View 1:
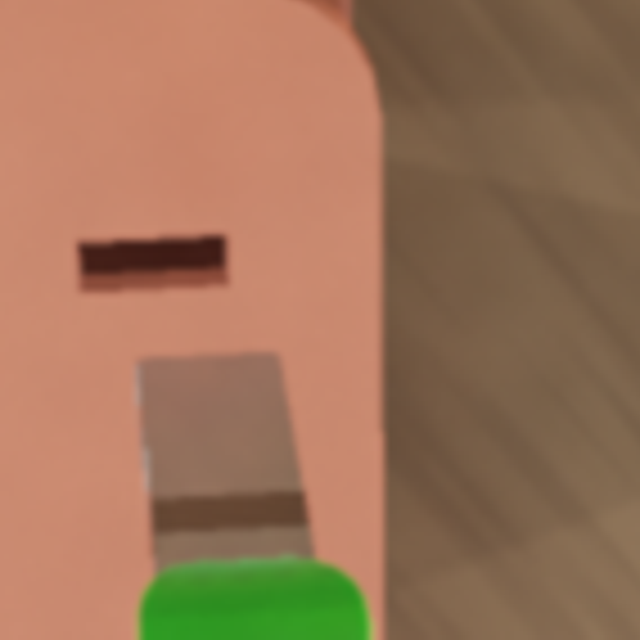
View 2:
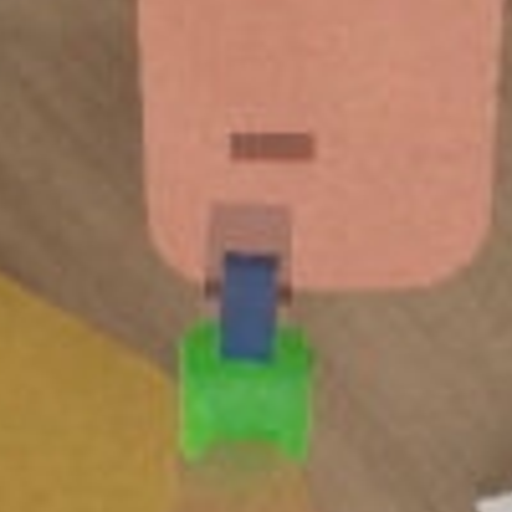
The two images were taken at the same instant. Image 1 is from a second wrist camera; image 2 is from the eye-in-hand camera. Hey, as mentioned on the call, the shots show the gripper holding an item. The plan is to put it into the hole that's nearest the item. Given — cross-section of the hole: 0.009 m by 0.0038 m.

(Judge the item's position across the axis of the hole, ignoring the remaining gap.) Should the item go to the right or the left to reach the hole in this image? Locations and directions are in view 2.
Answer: The right

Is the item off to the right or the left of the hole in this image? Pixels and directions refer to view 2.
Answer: The left

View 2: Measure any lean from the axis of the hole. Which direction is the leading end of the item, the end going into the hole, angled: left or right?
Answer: right
